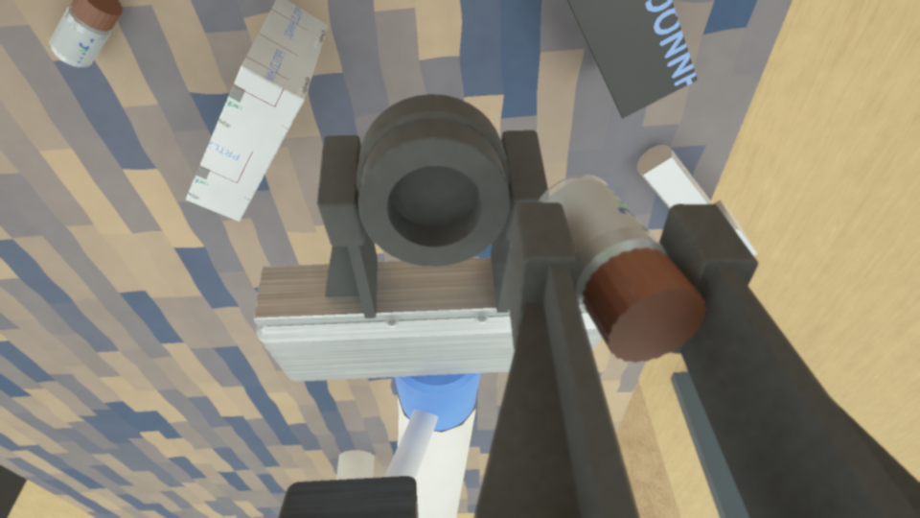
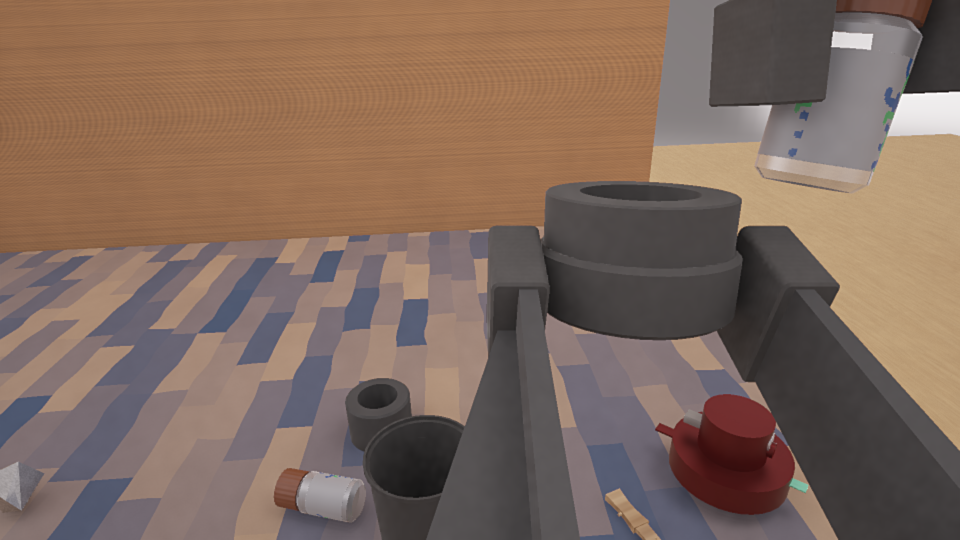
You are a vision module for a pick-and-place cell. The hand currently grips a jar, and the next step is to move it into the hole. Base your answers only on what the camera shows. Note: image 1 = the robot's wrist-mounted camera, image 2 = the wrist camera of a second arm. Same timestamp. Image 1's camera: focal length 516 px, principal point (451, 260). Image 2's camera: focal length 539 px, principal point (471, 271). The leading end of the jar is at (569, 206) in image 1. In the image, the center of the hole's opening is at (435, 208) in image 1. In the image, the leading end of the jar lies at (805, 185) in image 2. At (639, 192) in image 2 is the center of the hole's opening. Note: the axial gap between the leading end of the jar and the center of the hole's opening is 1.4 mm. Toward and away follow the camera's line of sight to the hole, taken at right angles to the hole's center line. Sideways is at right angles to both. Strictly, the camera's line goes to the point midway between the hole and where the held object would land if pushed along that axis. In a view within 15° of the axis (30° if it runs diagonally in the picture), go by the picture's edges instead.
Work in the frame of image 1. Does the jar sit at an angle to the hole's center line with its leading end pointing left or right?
left
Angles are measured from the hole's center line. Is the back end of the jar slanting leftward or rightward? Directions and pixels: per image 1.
It slants rightward.
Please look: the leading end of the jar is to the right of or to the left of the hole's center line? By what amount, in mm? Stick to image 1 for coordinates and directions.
32.3 mm right
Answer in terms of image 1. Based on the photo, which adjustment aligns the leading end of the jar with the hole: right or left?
left
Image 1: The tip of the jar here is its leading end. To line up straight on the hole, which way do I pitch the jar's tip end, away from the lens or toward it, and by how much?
Away from the lens, 2°
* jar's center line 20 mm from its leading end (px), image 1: (604, 255)
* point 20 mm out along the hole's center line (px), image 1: (437, 258)
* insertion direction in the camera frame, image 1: [-0.06, -0.62, 0.78]
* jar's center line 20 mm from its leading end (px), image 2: (839, 80)
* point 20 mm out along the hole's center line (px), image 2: (648, 87)
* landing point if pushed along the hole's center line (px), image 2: (804, 191)
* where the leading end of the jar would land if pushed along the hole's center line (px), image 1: (568, 203)
